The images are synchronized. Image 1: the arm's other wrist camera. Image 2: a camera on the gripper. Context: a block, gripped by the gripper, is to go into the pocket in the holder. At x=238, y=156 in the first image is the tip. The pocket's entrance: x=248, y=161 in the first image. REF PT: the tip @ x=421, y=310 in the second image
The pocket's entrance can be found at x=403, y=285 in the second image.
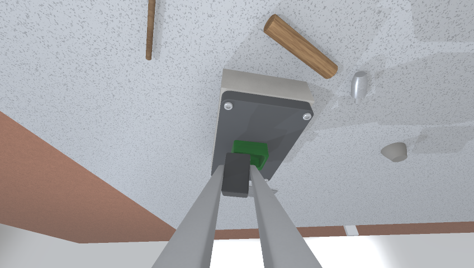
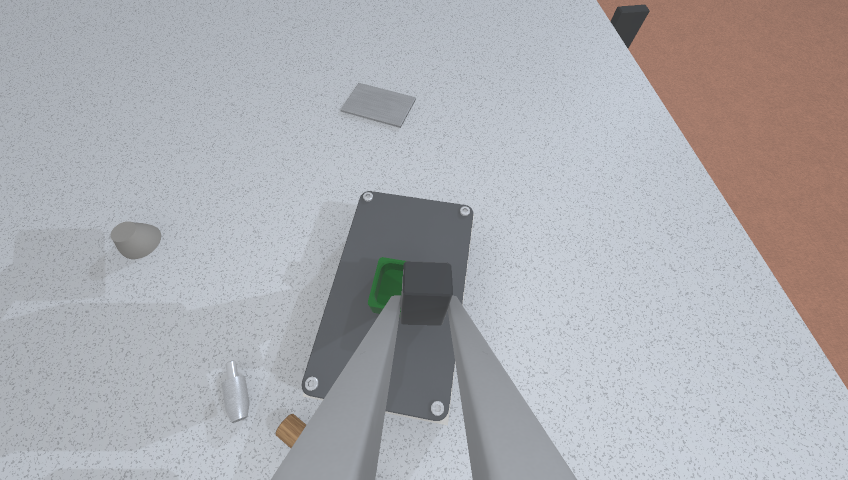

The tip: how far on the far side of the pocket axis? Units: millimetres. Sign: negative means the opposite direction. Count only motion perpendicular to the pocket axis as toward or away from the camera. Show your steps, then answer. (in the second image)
The second image: tip at x=421, y=310, pocket at x=403, y=285
The first image: tip at x=238, y=156, pocket at x=248, y=161
Let g be the gap along the axis, d the offset away from the second image's camera, and s the offset to the right in the second image
s ≈ 7.9 mm
In the second image it looks -13.3 mm out along the axis: 0.33 g + 0.94 d - 0.07 s = -13.3
In the first image it looks -4.4 mm out along the axis: 0.85 g + 0.53 d + 0.03 s = -4.4
Solving: g = 3.8 mm, d = -14.9 mm
Answer: -14.9

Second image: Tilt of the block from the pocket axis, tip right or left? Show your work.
Tip at x=421, y=310
30 mm back along its center line: x=427, y=279
If it were straight, that would be at x=421, y=290
The difference has a component of 7.9 px right
At about 2.44 px/mm, that's 7.9 / 2.44 = 3.2 mm
Its tail end leans asin(3.2 / 30) = 6° that way, so its tip points left
Answer: left

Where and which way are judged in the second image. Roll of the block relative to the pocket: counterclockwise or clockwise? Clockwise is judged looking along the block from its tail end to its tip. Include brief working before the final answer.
Across its tip, its midline runs from x=402, y=309 to x=440, y=310
Matched to the pocket, that would run from x=402, y=306 to x=440, y=313
So it's rolled about 10° counterclockwise
Answer: counterclockwise

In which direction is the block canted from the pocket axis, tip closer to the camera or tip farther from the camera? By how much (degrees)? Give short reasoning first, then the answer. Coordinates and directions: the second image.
If it were straight, the block would be seen about 15° from end-on
It's seen about 25° from end-on
Its tail end leans 25 - 15 = 10° farther from the camera, so its tip points closer to the camera
Answer: 10° closer

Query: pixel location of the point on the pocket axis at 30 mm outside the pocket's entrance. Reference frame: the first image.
x=250, y=193

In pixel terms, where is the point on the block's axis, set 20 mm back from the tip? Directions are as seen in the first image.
x=236, y=179

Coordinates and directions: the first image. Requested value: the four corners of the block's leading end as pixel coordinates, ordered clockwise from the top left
x=226, y=152, x=249, y=154, x=248, y=161, x=227, y=159

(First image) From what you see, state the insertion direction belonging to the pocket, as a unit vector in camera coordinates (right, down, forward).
[0.00, -0.76, 0.65]

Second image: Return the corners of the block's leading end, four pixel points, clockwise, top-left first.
x=402, y=295, x=440, y=297, x=441, y=324, x=401, y=323

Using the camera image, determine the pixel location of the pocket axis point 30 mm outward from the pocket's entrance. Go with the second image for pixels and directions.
x=399, y=262

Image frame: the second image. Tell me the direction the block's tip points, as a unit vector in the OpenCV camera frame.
[-0.09, 0.59, 0.80]

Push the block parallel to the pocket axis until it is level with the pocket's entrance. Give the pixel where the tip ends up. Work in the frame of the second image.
x=421, y=312

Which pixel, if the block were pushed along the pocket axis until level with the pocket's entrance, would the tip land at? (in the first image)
x=238, y=153
